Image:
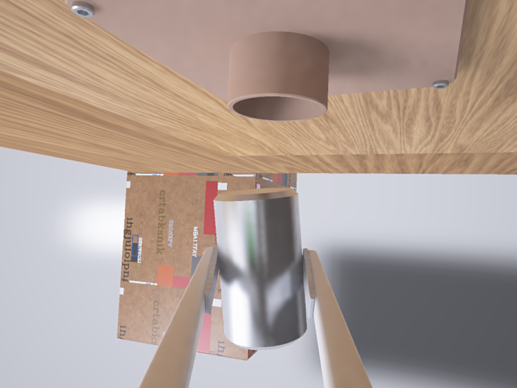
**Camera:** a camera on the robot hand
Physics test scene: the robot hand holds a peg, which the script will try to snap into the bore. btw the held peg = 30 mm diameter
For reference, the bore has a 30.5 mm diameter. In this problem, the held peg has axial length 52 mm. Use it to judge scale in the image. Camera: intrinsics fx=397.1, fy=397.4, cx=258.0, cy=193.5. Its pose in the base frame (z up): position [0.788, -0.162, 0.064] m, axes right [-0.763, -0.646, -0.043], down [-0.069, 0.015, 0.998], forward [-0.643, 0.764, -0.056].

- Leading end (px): [255, 191]
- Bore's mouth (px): [277, 109]
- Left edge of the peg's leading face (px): [218, 193]
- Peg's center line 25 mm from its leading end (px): [260, 260]
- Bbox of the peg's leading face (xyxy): [218, 187, 292, 194]
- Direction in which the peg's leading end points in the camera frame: [-0.07, -0.99, -0.07]
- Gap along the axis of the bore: 27.7 mm
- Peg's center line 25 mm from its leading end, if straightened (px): [252, 262]
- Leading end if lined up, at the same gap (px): [273, 190]
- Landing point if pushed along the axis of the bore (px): [258, 114]
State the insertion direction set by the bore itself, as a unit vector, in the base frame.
[0.00, 0.00, -1.00]
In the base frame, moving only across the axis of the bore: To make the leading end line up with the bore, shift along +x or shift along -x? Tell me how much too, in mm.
0.3 mm -x
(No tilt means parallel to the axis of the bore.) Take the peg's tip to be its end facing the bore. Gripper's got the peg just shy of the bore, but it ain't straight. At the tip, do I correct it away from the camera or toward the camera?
Away
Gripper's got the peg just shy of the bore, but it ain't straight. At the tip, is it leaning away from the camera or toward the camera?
Toward
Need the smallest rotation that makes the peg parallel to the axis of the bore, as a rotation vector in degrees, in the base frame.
[1, 10, 0]
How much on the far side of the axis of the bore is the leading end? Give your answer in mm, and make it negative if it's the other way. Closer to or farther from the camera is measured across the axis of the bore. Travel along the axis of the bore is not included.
+6.7
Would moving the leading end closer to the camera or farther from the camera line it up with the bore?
Closer
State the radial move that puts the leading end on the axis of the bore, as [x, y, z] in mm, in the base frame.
[-0.3, -9.2, 0.0]
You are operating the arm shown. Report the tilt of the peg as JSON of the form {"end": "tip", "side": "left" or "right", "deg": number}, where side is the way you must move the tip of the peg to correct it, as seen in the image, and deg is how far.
{"end": "tip", "side": "right", "deg": 7}
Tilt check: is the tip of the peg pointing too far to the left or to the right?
left
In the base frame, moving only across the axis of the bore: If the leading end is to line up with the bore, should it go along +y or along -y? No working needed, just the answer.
-y
